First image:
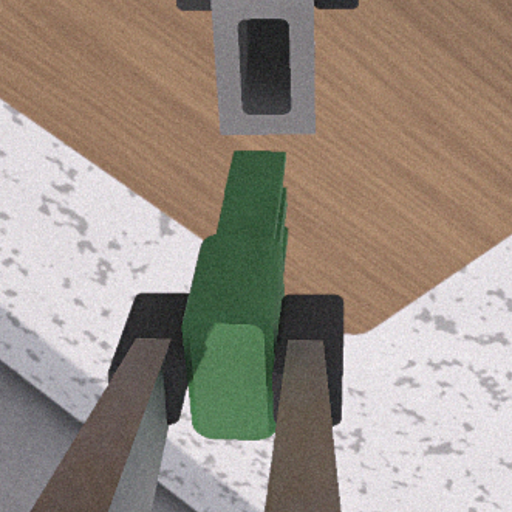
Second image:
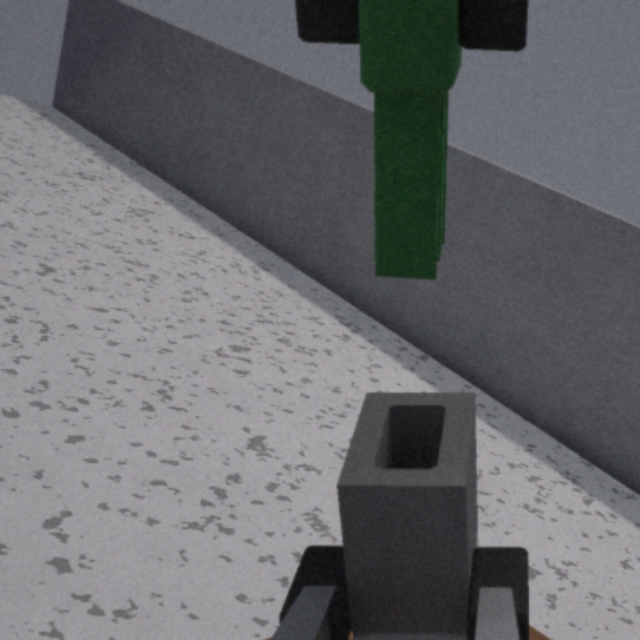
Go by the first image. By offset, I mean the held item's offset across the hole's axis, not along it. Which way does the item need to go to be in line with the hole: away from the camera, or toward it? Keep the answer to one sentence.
It needs to go toward the camera.

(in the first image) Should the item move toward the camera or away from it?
toward

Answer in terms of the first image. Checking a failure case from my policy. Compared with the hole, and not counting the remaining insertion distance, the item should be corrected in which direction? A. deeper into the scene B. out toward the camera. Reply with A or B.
B

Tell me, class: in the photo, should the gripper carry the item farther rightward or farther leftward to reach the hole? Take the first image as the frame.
It should carry it farther leftward.

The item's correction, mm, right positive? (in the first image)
-0.8 mm

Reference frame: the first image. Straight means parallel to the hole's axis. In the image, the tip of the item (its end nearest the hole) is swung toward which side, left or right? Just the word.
right

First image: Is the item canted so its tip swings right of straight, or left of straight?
Right

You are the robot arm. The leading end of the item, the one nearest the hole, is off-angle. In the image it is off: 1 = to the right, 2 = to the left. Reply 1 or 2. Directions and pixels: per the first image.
1
